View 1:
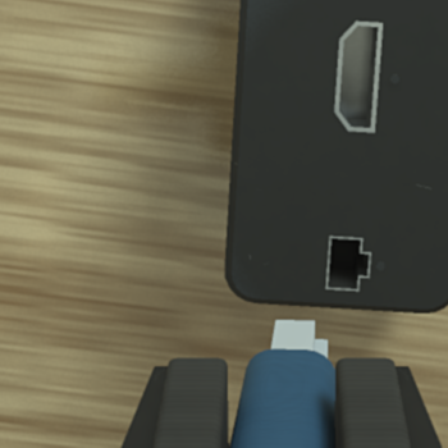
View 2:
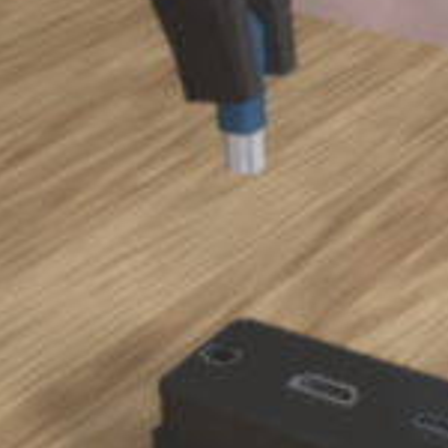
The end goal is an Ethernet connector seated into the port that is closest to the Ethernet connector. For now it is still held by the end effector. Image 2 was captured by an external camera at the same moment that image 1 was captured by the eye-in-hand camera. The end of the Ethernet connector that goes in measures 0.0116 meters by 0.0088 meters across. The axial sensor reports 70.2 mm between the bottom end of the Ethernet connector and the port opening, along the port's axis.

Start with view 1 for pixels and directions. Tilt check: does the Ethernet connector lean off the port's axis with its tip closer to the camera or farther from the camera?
Closer

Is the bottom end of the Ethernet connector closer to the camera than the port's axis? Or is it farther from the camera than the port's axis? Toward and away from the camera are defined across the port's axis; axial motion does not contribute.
Closer

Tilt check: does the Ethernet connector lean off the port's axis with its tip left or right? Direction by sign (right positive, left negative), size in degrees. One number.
4

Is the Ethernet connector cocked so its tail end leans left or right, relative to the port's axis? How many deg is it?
4° left

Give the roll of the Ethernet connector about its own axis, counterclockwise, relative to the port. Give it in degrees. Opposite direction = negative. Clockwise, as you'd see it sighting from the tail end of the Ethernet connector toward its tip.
4

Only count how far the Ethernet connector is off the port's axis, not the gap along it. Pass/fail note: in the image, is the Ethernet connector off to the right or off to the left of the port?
Off to the left

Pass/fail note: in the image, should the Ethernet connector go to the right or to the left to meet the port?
To the right
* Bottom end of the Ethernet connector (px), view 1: (295, 352)
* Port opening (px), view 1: (344, 263)
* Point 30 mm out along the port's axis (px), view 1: (352, 307)
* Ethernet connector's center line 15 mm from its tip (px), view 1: (290, 393)
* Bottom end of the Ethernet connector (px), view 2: (244, 168)
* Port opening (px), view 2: (220, 354)
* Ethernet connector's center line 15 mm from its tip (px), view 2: (242, 127)
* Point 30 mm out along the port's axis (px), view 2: (216, 282)
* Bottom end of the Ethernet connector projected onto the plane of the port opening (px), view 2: (253, 342)
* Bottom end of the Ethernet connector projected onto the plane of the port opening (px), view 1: (291, 236)
